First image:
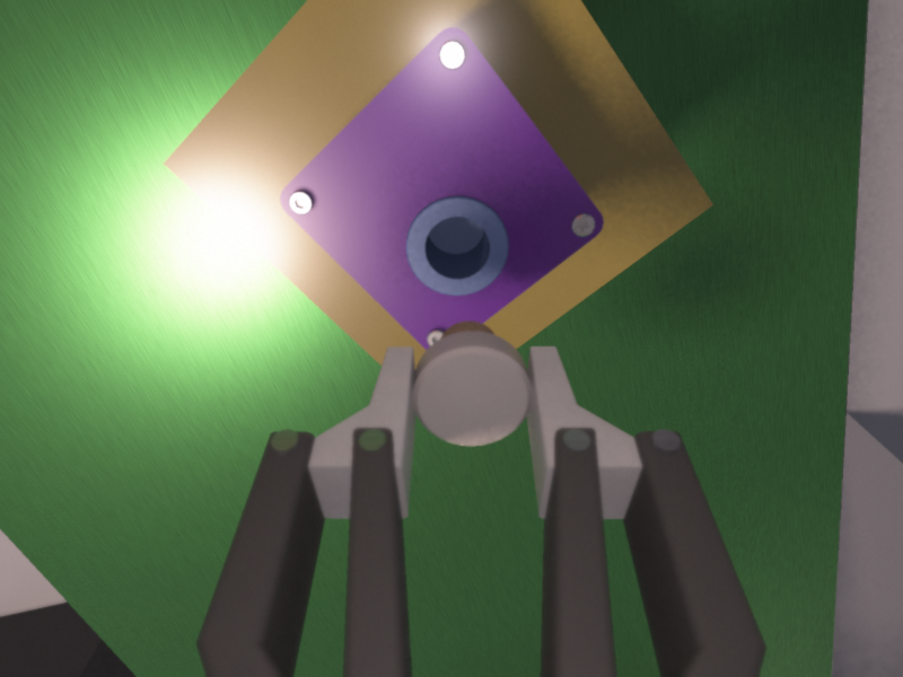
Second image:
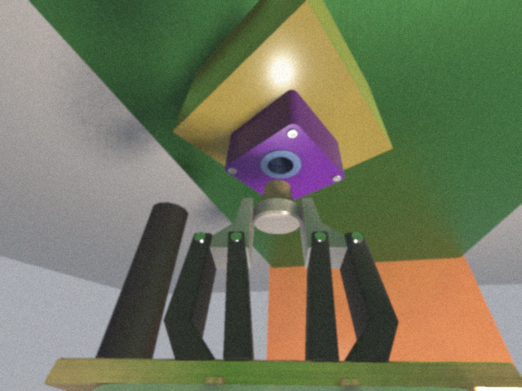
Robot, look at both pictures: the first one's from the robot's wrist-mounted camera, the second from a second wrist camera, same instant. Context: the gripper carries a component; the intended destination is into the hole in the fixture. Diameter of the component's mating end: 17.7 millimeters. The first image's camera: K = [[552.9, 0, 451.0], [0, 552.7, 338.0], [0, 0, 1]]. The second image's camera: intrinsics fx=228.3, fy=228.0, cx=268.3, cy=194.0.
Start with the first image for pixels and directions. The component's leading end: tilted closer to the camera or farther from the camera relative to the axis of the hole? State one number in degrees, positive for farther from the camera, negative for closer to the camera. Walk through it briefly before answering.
Leading end at (468, 347)
20 mm back along its center line: (471, 393)
If it were straight, that would be at (471, 393)
The difference has a component of 0.0 px closer to the camera
At about 3.98 px/mm, that's 0.0 / 3.98 = 0.0 mm
Its rear end leans asin(0.0 / 20) = 0° that way
Answer: 0

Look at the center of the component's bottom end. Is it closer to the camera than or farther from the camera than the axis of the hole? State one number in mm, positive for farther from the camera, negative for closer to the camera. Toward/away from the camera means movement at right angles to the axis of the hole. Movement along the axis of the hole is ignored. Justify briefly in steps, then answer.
The first image: leading end at (468, 347), hole at (457, 248)
The second image: leading end at (277, 187), hole at (280, 165)
Let g be the gap along the axis, d the offset away from the first image's camera, and s the offset to the right in the first image
s ≈ 1.1 mm
In the first image it looks 23.8 mm out along the axis: 0.32 g + 0.95 d - 0.01 s = 23.8
In the second image it looks 12.2 mm out along the axis: 0.75 g - 0.66 d + 0.03 s = 12.2
Solving: g = 29.5 mm, d = 15.1 mm
Answer: 15.1

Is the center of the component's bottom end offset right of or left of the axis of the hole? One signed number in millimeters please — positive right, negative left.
1.1
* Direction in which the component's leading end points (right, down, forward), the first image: [-0.01, -0.46, 0.89]
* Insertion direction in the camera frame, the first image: [-0.01, -0.46, 0.89]
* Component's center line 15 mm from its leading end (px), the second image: (277, 210)
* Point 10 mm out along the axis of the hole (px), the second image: (280, 177)
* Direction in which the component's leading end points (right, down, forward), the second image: [0.03, -0.82, 0.56]
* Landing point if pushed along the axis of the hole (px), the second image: (278, 150)
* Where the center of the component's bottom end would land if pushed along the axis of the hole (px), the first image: (464, 298)
